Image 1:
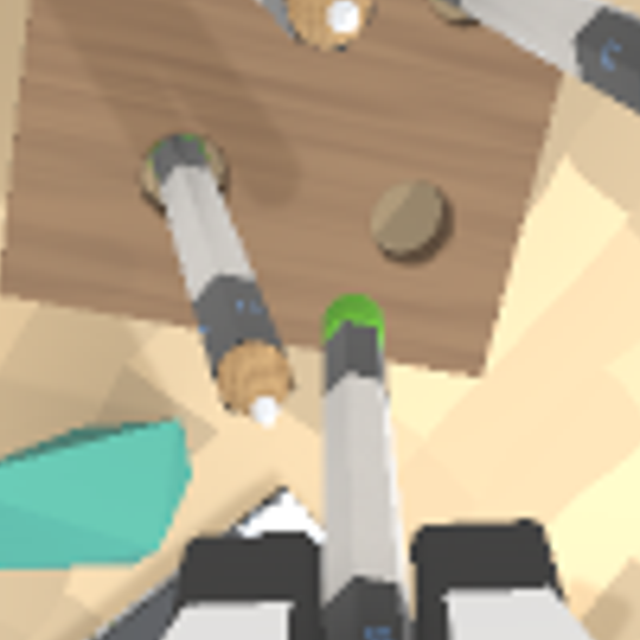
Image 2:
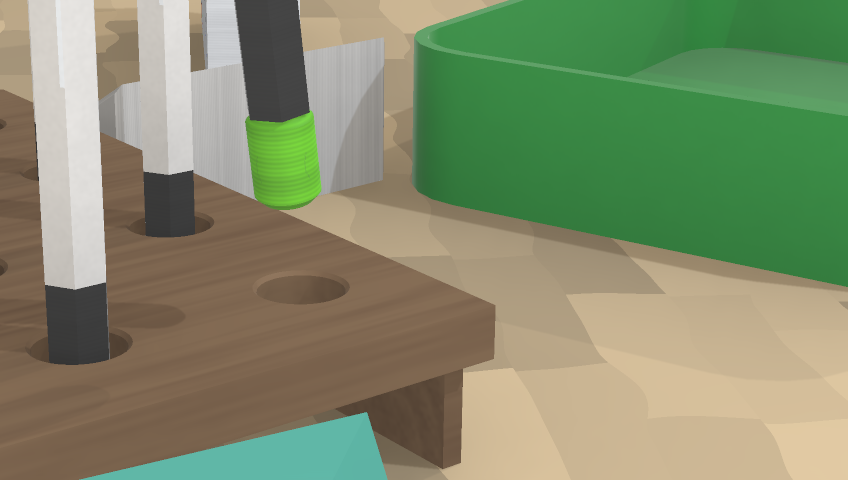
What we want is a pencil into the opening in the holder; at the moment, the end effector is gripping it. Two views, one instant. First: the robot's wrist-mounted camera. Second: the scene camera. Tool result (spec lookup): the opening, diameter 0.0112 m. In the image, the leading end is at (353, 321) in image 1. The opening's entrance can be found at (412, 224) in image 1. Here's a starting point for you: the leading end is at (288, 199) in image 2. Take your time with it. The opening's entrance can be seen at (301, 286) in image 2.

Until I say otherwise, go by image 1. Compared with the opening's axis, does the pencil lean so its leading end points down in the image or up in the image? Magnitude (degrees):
0°

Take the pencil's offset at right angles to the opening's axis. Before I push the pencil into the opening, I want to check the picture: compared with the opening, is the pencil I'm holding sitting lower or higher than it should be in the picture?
lower

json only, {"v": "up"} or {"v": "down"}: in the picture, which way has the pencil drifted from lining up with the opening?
{"v": "down"}

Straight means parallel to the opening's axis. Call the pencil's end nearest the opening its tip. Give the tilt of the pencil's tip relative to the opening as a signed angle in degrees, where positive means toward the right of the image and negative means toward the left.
+9°

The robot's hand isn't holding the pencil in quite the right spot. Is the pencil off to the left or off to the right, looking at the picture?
It's off to the left.

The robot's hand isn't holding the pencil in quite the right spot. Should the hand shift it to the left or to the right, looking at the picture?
It should shift it to the right.
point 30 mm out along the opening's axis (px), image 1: (462, 286)
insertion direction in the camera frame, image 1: [-0.18, -0.51, 0.84]
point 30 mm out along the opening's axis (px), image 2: (299, 52)
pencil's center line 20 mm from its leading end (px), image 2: (269, 35)
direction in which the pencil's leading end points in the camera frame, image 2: [0.07, 0.90, 0.44]
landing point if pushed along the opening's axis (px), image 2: (290, 327)
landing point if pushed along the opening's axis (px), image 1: (333, 286)
